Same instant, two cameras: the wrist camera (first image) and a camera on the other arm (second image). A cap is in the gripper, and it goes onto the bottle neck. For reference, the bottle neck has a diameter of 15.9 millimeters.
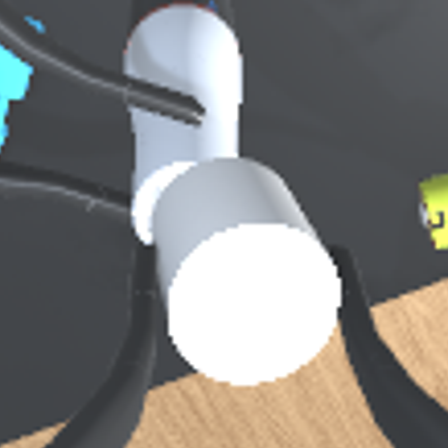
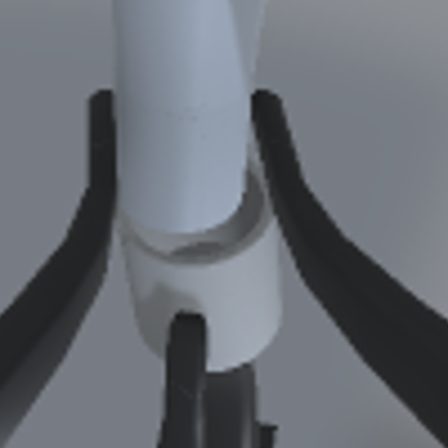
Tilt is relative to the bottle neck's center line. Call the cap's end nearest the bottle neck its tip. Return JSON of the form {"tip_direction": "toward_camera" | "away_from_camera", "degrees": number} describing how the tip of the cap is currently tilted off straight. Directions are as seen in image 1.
{"tip_direction": "away_from_camera", "degrees": 6}
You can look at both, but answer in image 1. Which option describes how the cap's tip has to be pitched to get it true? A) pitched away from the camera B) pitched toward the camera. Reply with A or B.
B
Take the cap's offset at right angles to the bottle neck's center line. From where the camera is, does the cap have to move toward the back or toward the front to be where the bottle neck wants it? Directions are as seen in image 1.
back
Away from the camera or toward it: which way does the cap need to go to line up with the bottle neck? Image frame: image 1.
away
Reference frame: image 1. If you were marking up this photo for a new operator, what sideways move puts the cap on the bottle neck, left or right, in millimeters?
Left, 4.7 mm
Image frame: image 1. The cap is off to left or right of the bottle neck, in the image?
Right
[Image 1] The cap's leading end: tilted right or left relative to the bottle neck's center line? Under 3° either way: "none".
left
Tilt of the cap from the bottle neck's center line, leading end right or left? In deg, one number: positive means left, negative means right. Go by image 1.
+7
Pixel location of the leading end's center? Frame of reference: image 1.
(223, 227)
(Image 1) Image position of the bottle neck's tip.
(188, 214)
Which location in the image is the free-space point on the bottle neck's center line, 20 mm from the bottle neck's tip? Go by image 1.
(191, 297)
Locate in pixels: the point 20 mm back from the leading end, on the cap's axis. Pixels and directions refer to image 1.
(252, 299)
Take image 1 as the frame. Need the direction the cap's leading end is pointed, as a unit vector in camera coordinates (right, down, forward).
[-0.15, -0.29, 0.94]
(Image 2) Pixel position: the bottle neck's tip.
(177, 188)
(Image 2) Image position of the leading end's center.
(194, 201)
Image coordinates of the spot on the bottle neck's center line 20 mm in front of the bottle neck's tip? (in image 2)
(171, 303)
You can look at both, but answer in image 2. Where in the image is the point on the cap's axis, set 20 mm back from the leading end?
(207, 300)
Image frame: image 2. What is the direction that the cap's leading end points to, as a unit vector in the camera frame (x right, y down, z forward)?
[-0.12, -0.81, -0.57]
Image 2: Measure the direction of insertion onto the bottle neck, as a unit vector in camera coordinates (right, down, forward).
[0.02, -0.86, -0.50]
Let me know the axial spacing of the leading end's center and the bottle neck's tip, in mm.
5.9 mm
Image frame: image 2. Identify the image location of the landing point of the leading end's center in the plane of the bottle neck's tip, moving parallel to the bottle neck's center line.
(196, 166)
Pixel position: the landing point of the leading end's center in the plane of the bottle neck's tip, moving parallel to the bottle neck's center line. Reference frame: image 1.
(221, 205)
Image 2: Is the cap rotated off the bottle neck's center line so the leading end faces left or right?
left
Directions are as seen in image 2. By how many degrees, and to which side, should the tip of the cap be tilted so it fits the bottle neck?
8° to the right
